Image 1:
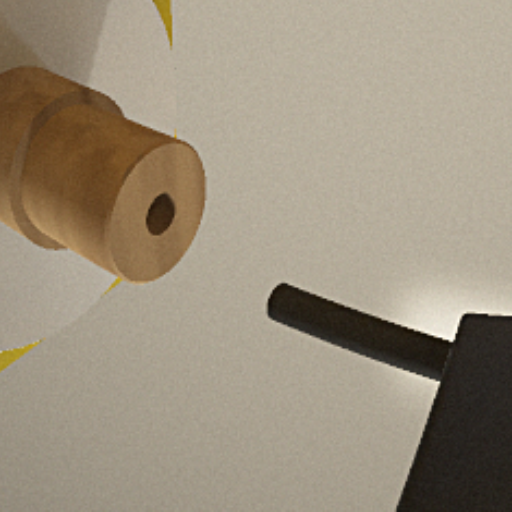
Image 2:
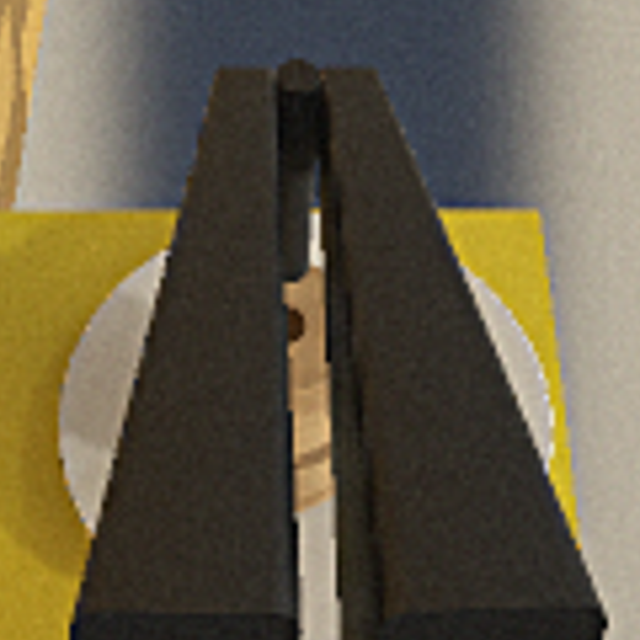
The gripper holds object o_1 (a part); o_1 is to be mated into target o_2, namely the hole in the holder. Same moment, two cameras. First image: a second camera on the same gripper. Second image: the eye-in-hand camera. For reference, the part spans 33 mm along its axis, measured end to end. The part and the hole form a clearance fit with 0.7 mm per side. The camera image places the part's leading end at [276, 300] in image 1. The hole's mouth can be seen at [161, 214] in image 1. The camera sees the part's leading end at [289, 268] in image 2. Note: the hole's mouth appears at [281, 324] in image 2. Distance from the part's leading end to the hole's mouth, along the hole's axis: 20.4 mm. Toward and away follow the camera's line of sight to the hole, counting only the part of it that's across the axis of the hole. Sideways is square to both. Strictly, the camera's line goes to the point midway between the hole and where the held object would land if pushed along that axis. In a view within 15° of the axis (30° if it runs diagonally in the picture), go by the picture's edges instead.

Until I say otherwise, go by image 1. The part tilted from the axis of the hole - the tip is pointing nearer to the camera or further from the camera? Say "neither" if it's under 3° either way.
neither
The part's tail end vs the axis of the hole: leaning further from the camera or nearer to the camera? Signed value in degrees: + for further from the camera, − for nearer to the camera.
0.0
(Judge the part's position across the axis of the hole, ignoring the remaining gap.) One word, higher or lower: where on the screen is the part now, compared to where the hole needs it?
lower
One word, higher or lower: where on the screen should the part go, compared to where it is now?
higher
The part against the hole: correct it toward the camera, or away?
away
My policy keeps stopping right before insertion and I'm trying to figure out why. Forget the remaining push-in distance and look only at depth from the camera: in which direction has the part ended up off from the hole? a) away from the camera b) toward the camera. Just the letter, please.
b
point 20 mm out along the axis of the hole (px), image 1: [297, 271]
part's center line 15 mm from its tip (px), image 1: [406, 348]
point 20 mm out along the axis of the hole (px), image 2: [286, 230]
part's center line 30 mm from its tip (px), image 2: [297, 93]
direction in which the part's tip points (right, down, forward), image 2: [0.00, 0.62, 0.78]
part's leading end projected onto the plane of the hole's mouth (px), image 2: [284, 361]
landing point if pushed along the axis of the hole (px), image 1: [134, 235]
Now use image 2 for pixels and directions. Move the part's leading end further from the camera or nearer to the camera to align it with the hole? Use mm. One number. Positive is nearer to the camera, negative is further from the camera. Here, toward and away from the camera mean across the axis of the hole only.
-5.2
